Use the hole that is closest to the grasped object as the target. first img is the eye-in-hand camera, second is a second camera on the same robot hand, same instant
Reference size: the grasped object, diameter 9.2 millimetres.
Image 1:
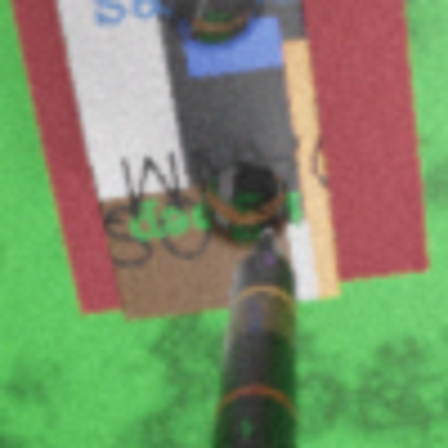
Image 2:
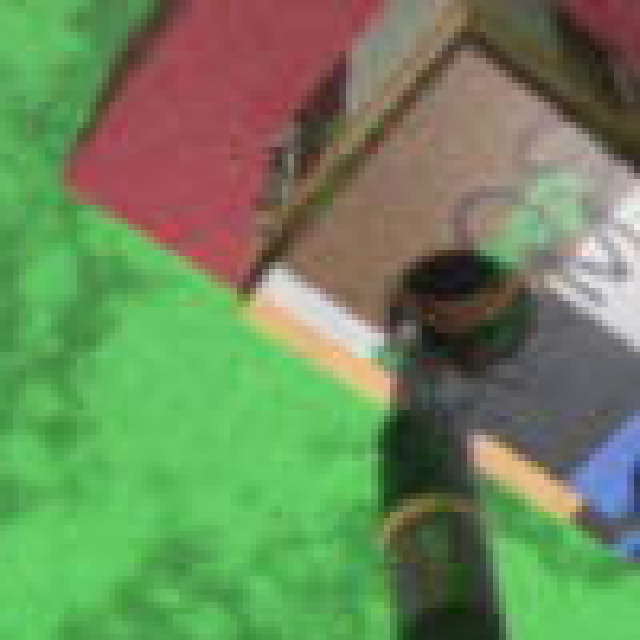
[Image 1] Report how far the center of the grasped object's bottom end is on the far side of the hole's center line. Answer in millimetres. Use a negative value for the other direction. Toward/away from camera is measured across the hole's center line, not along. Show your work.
Image 1: leading end at x=268, y=229, hole at x=244, y=207
Image 2: leading end at x=406, y=323, hole at x=457, y=315
Let g be the gap along the axis, d the offset away from image 1's camera, and s the offset to the right in image 1
s ≈ 4.1 mm
In image 1 it looks 3.3 mm out along the axis: 0.38 g + 0.93 d - 0.03 s = 3.3
In image 2 it looks 0.4 mm out along the axis: 0.48 g - 0.71 d + 0.52 s = 0.4
Solving: g = 1.1 mm, d = 3.2 mm
=> 3.2
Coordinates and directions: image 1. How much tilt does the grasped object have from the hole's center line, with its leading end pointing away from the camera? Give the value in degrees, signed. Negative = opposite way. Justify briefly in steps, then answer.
If it were straight, the grasped object would be seen about 23° from end-on
It's seen about 19° from end-on
Its rear end leans 23 - 19 = 4° closer to the camera, so its leading end points farther from the camera
=> 4
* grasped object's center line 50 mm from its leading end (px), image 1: x=259, y=369
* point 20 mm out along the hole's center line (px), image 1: x=240, y=259
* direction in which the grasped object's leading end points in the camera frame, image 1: [-0.02, -0.40, 0.92]
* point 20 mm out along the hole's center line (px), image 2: x=465, y=419
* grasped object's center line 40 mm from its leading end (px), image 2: x=441, y=577
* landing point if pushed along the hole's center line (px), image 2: x=406, y=318
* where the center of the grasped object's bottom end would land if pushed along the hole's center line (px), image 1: x=268, y=227
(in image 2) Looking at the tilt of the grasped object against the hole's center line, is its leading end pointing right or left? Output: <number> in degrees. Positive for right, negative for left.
-3
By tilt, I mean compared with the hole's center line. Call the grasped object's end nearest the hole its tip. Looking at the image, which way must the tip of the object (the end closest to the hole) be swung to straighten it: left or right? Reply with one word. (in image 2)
right
